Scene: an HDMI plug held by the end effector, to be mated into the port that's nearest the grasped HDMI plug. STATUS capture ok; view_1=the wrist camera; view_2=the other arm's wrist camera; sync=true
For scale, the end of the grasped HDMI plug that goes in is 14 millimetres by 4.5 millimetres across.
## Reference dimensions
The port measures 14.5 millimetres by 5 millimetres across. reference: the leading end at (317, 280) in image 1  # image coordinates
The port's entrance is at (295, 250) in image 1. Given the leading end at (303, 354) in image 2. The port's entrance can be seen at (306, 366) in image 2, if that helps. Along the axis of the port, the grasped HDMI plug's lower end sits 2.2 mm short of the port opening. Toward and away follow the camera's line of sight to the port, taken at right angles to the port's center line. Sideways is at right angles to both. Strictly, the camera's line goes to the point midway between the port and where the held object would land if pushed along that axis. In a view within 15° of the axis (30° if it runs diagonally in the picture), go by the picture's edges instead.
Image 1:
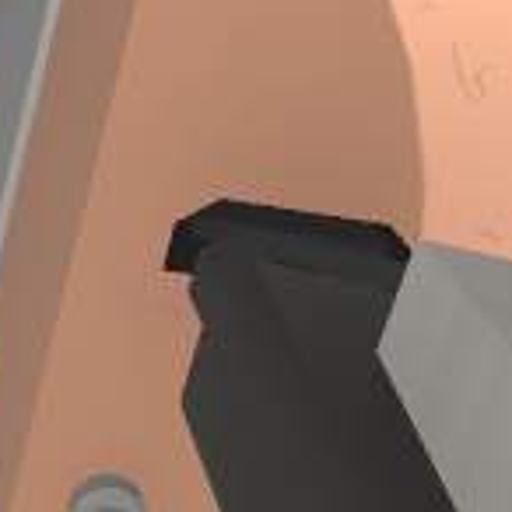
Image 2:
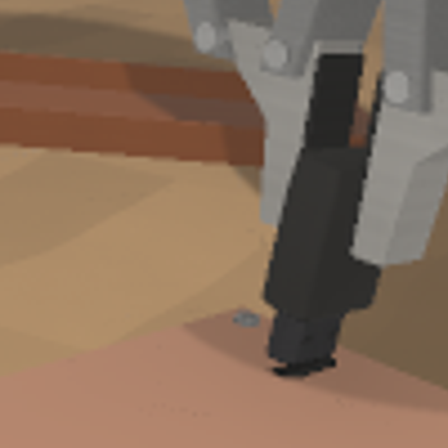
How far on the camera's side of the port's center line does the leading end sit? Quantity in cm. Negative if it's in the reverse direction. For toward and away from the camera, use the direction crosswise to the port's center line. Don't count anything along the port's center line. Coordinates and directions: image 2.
0.04
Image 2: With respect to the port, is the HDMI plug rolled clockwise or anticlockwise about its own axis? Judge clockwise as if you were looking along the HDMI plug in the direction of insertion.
Clockwise
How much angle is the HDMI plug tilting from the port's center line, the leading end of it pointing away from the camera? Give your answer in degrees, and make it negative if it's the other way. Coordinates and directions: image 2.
1
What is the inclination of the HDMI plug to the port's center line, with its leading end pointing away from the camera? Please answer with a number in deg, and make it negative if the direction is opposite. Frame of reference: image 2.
1
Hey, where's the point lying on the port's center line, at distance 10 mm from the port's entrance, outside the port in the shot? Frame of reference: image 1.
(354, 362)
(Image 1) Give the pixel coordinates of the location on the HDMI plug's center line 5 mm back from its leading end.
(346, 329)
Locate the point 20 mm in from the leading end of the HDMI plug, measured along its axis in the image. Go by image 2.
(332, 240)
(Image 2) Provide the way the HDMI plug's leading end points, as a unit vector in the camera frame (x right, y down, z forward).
[-0.14, 0.91, 0.39]
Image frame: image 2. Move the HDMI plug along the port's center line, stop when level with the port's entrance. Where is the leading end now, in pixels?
(301, 367)
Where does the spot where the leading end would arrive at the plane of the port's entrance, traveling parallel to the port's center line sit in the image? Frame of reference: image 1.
(305, 257)
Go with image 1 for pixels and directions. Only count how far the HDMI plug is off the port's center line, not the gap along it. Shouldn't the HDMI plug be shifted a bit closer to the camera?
Yes
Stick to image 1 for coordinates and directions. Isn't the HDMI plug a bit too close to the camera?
No
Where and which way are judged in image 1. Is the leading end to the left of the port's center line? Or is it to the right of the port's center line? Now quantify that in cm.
0.03 cm right
